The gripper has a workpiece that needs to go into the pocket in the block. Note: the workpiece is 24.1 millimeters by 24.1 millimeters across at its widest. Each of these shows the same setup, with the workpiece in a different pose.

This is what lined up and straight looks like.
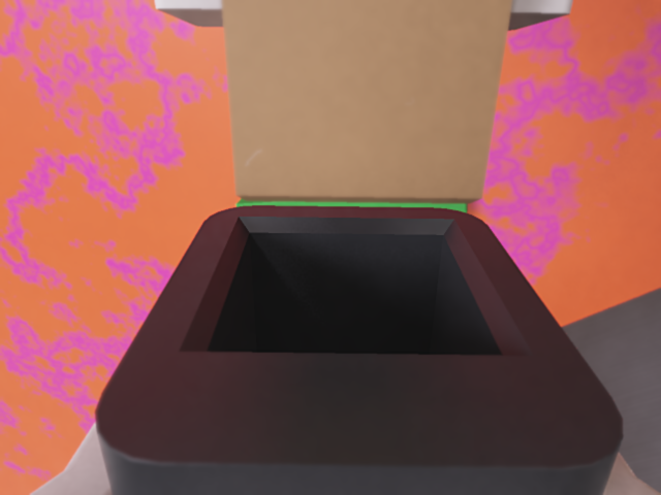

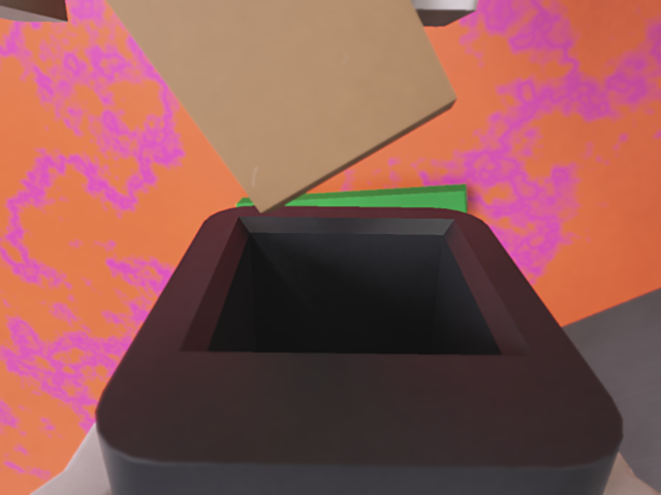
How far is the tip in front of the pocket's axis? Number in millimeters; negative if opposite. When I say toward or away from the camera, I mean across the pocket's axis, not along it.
-5.7
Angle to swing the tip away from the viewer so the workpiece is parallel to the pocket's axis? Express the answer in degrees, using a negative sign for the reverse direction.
-3
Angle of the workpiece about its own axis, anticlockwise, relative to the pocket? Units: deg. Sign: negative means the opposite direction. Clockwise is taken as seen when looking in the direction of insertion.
0
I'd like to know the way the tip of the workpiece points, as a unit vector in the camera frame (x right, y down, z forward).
[0.52, 0.76, 0.38]

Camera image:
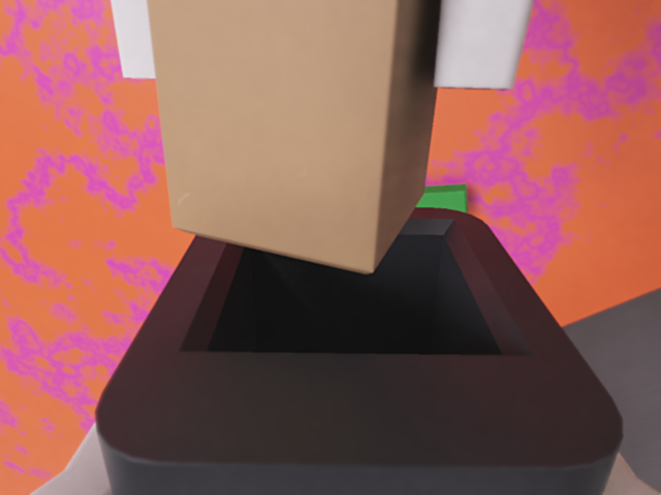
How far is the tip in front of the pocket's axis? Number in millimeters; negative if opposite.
-1.2
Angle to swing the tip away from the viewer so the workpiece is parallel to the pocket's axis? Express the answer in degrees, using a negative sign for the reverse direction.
-1
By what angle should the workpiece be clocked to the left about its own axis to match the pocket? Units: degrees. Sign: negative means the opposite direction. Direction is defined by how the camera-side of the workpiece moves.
-22
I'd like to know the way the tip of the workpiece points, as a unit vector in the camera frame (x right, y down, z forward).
[-0.04, 0.89, 0.45]

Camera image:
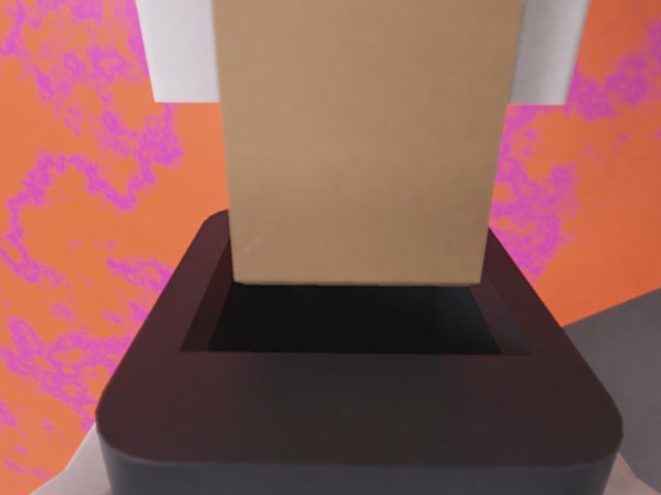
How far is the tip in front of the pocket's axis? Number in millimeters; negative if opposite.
3.3
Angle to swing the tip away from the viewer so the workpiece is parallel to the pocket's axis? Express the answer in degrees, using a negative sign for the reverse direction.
0
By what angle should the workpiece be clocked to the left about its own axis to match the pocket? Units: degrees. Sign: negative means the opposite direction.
0
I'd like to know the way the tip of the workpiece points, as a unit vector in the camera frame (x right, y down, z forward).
[-0.01, 0.91, 0.42]
